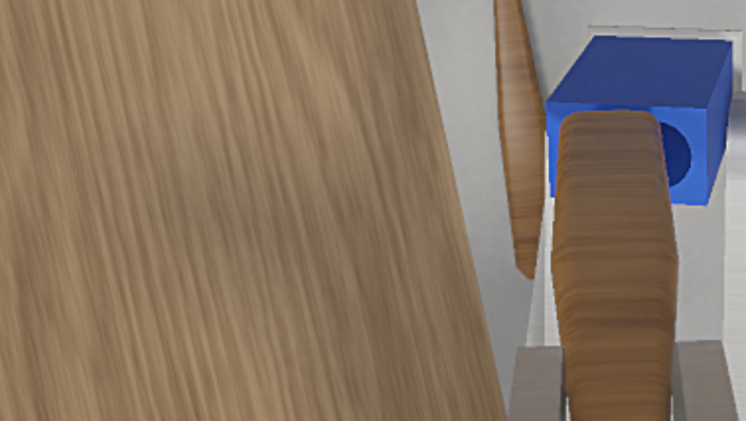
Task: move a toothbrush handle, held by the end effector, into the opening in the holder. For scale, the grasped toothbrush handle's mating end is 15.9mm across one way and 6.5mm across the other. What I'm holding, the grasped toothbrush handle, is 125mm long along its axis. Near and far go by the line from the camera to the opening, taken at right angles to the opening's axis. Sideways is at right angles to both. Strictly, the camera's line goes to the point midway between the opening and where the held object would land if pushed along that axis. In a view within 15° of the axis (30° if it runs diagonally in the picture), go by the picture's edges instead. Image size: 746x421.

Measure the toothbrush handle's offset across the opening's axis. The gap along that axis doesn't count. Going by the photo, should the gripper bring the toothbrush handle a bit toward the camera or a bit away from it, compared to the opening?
A bit away from the camera, 4.5 mm.
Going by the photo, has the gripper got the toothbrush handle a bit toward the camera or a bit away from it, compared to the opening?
A bit toward the camera, 4.5 mm.
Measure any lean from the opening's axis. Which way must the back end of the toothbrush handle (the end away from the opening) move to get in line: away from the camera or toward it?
Away from the camera
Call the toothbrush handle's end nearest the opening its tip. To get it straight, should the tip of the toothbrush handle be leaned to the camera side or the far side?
Lean it 6.3° to the camera side.
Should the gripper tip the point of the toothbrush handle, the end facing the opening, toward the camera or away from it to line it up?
Toward the camera
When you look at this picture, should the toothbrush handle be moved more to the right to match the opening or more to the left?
right
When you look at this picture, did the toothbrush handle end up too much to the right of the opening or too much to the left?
left
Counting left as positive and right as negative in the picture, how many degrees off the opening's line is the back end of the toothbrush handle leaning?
-11.1°
